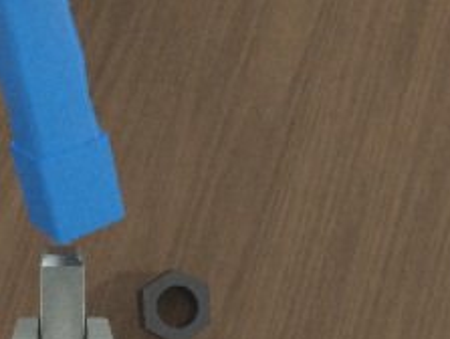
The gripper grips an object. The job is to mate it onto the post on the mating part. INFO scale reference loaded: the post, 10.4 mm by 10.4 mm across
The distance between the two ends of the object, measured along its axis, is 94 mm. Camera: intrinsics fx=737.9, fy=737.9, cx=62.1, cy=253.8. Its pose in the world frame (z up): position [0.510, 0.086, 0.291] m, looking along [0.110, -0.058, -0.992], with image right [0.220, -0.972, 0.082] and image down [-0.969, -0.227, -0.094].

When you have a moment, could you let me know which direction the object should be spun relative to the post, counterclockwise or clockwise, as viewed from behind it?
Clockwise

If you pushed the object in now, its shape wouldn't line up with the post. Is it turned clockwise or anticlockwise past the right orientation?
It's turned anticlockwise past it.

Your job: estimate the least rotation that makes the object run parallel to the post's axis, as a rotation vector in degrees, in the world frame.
[4, 9, -12]

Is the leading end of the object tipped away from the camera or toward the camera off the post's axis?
away

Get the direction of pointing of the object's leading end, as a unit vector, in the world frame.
[-0.72, -0.44, -0.53]

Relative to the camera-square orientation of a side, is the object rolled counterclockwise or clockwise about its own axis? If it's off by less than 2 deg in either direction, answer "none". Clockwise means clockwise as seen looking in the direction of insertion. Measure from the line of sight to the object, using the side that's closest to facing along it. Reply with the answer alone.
counterclockwise

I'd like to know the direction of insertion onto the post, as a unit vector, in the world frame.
[-0.87, -0.23, -0.44]

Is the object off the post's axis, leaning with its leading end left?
no

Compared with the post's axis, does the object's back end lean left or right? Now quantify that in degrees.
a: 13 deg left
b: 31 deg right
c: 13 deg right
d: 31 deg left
a

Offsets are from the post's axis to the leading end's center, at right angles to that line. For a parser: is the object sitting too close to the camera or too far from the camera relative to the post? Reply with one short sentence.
It is too close to the camera.

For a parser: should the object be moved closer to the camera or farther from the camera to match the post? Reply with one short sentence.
It should be moved farther from the camera.

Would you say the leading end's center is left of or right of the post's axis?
right

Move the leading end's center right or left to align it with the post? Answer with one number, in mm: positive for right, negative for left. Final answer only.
-3.2

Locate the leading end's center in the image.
[76, 219]

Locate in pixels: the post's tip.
[62, 250]

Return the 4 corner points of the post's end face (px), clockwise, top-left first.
[44, 244], [80, 244], [81, 257], [43, 257]

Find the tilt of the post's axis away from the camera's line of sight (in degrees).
70

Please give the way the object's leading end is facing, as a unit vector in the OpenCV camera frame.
[0.23, 0.85, 0.48]

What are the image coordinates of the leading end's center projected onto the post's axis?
[62, 213]

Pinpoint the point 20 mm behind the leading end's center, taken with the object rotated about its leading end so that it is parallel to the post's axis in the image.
[77, 129]

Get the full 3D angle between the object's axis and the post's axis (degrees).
16
